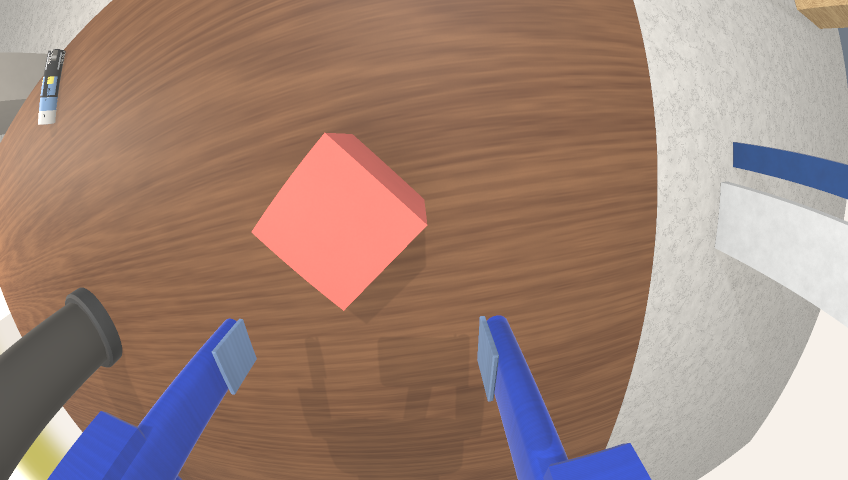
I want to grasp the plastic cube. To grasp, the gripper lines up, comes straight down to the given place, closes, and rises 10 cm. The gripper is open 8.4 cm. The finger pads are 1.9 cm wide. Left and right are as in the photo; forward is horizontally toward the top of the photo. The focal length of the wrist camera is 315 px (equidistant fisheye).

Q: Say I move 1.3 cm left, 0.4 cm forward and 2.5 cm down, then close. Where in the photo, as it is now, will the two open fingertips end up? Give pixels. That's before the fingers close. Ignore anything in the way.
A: (247, 297) and (436, 294)

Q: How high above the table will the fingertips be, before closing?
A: 5.6 cm

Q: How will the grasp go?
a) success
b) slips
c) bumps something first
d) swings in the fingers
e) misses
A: e
